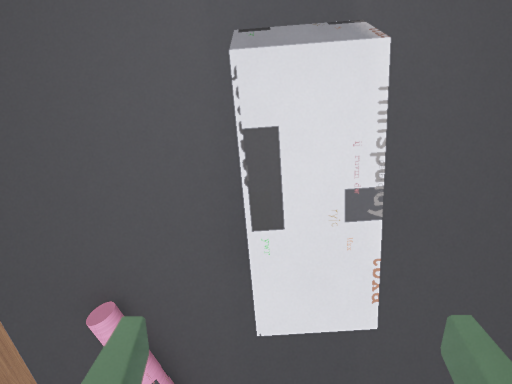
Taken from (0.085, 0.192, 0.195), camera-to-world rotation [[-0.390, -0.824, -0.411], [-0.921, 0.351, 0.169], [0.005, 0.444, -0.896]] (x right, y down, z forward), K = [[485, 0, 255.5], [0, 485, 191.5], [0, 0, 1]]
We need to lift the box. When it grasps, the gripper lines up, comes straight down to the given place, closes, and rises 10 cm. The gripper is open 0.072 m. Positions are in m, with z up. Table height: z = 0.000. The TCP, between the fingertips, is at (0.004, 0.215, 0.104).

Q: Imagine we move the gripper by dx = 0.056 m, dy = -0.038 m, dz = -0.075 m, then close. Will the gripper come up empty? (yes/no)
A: yes

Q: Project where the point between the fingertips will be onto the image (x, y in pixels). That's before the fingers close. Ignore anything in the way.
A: (325, 10)

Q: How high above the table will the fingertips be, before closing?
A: 0.029 m

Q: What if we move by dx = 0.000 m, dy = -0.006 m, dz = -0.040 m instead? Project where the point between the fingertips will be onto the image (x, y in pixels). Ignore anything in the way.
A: (304, 237)

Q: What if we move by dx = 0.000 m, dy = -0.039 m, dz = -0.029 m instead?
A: (415, 219)
